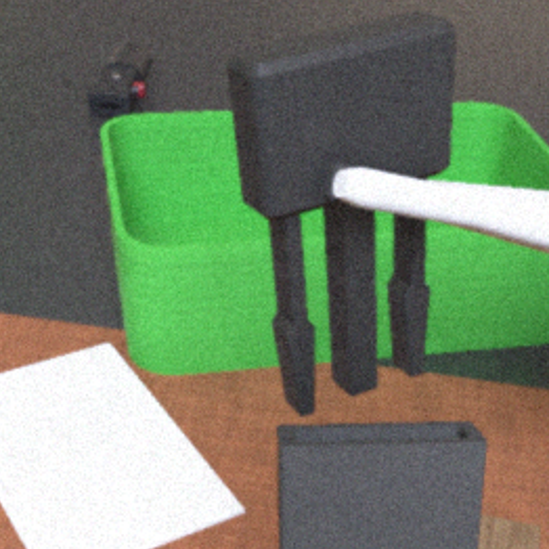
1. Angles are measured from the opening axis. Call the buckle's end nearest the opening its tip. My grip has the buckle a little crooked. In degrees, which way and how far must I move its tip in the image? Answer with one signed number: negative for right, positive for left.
3°
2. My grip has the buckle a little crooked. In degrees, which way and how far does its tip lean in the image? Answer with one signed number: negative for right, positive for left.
-3°
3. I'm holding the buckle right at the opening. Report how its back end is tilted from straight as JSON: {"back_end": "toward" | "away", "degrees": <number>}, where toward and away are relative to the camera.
{"back_end": "toward", "degrees": 19}
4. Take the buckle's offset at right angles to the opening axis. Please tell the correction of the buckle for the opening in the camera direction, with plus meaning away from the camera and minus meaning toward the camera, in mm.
-11.8 mm
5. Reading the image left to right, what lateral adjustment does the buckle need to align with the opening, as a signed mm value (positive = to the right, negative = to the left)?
+3.7 mm
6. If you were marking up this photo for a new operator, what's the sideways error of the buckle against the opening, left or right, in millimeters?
Left, 3.7 mm
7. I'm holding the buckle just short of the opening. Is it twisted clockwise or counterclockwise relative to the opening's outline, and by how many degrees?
Counterclockwise, 23 degrees.
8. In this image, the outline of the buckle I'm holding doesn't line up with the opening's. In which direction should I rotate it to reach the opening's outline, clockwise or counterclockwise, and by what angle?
Clockwise, 23°.
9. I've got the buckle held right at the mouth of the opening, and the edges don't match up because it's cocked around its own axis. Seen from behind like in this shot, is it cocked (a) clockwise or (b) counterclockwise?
b
